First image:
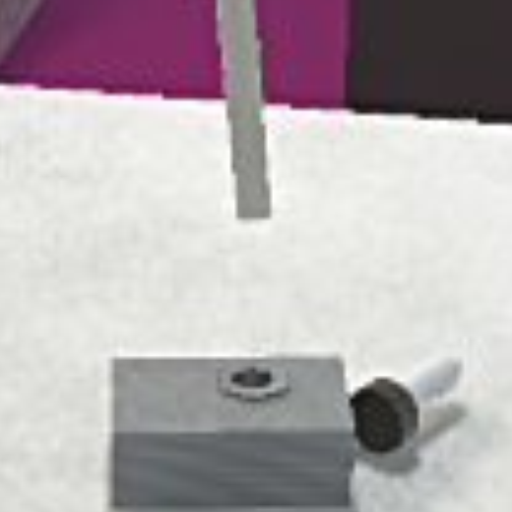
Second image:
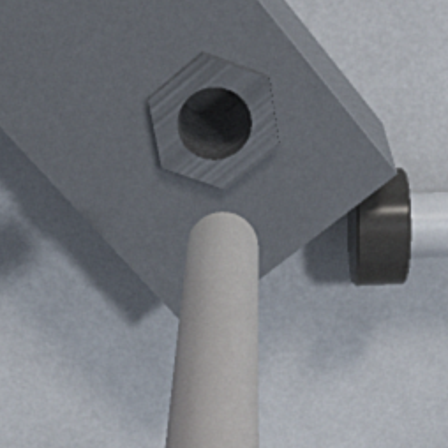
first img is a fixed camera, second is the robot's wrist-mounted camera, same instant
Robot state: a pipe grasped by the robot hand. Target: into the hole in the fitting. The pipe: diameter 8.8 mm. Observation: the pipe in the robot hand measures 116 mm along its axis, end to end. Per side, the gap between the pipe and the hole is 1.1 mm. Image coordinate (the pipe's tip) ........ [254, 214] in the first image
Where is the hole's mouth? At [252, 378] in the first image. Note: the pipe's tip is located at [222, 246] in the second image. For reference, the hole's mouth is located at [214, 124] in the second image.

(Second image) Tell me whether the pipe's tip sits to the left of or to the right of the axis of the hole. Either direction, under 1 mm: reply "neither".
neither
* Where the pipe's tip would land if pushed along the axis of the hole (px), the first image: [252, 378]
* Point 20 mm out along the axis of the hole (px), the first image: [253, 307]
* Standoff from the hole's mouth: 45 mm

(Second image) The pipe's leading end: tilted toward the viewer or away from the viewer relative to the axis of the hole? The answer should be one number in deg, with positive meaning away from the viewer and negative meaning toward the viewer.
5

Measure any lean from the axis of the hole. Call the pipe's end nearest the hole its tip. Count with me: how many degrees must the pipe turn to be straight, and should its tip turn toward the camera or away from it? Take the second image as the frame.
5 degrees, toward the camera.
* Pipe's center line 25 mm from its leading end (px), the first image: [245, 118]
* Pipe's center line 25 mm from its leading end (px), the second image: [218, 317]

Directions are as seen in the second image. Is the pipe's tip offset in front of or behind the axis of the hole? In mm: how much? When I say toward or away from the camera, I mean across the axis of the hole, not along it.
0 mm

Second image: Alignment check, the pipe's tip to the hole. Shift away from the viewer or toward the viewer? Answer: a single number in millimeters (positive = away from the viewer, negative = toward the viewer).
0
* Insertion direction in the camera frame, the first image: [-0.04, 0.88, 0.48]
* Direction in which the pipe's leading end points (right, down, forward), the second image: [0.04, -0.50, 0.87]
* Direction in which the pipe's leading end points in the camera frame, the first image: [0.06, 0.88, 0.46]

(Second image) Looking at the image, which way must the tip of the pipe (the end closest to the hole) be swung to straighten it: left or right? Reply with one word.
left
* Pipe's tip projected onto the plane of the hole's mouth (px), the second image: [215, 122]

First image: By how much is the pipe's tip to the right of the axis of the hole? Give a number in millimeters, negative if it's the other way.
0
